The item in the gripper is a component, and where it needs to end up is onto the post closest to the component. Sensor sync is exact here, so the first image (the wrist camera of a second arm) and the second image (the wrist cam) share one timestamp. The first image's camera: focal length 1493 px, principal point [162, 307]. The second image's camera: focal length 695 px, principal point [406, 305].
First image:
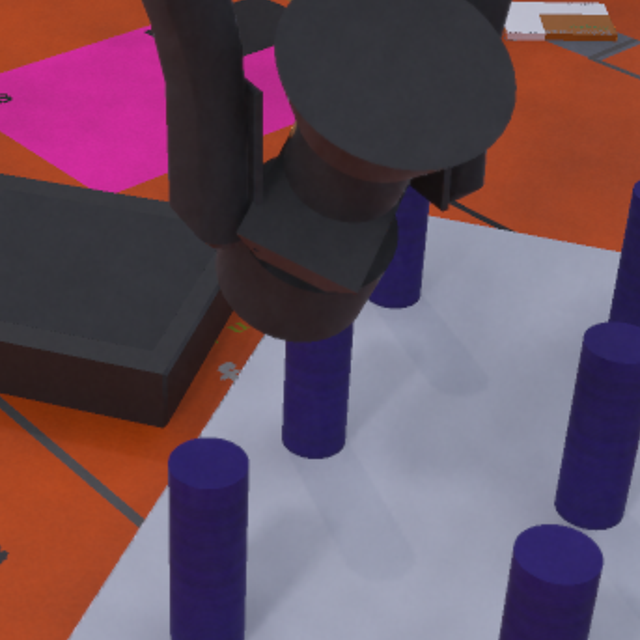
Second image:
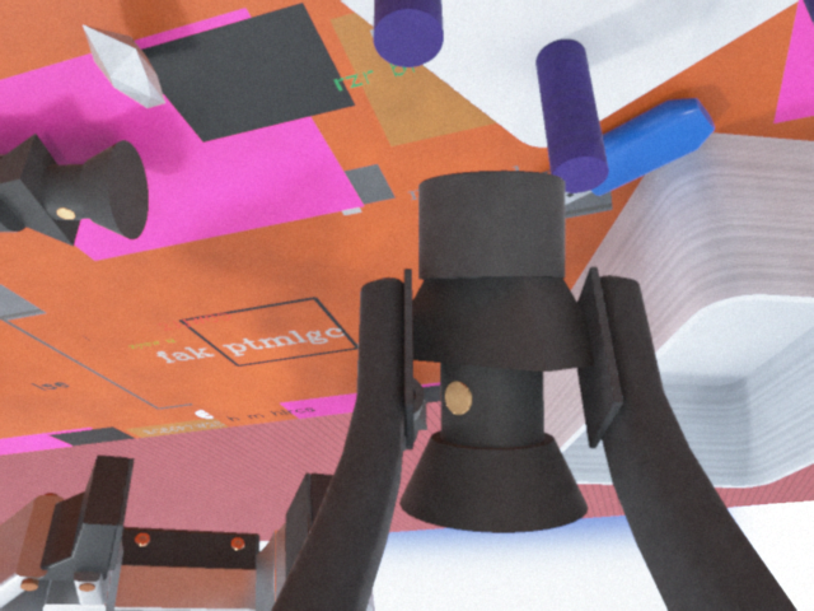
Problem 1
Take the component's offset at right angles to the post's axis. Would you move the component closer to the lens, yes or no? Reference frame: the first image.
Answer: Yes

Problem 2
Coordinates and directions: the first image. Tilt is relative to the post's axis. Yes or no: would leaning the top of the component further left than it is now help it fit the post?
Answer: yes

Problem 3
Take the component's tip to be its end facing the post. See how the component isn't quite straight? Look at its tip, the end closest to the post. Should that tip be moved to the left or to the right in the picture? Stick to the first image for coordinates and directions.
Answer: Right

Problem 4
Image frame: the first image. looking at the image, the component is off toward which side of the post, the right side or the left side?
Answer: the right side

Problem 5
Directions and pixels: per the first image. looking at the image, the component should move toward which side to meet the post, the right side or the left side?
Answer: the left side

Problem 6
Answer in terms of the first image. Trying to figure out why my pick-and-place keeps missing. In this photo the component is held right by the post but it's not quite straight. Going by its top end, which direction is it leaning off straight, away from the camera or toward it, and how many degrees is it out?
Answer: Toward the camera, 27.6°

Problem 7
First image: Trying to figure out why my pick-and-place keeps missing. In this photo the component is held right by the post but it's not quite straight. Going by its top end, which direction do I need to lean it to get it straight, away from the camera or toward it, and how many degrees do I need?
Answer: Away from the camera, 27.6°
